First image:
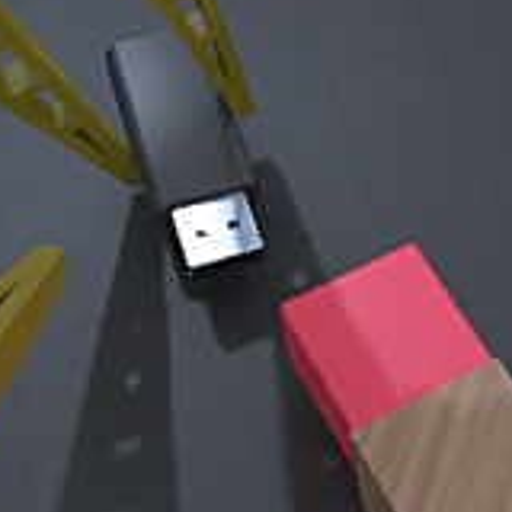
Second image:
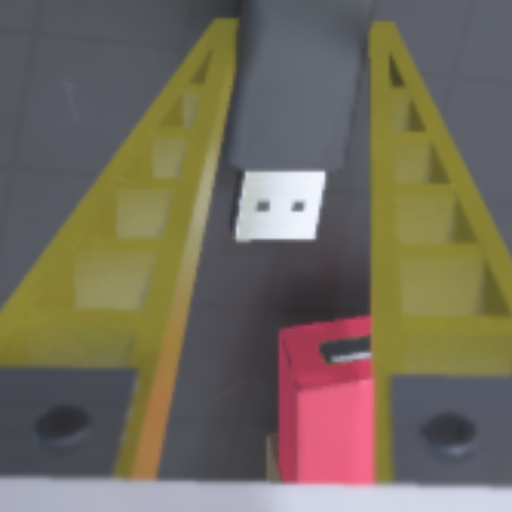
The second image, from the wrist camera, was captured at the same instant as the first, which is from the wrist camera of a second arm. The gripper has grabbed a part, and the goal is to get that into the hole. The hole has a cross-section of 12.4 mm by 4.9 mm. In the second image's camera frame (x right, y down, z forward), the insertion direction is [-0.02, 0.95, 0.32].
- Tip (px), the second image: (271, 232)
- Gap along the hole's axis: 19 mm
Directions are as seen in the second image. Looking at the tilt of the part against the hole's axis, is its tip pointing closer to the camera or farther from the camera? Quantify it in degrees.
Closer, 1.7°
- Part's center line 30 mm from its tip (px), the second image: (303, 43)
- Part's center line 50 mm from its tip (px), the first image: (155, 51)
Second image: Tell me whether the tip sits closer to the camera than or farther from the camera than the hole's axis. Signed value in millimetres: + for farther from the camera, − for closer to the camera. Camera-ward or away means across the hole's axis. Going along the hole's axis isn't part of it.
1
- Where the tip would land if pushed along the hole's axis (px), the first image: (278, 352)
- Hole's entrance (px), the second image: (362, 347)
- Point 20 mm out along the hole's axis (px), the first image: (295, 211)
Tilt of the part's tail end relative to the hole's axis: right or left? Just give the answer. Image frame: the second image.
Right
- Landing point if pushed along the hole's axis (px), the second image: (271, 343)
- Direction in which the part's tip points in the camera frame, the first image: [0.36, 0.72, -0.59]
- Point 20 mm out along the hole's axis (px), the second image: (365, 231)
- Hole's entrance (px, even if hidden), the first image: (351, 300)
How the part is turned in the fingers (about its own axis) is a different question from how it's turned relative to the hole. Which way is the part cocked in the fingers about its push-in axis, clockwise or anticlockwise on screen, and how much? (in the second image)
anticlockwise, 17.4°
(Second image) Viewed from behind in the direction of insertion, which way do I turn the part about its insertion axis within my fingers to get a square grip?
Clockwise
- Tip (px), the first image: (228, 264)
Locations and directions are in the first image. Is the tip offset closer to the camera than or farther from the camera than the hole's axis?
Farther
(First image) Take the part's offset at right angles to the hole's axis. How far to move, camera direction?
2 mm toward the camera.
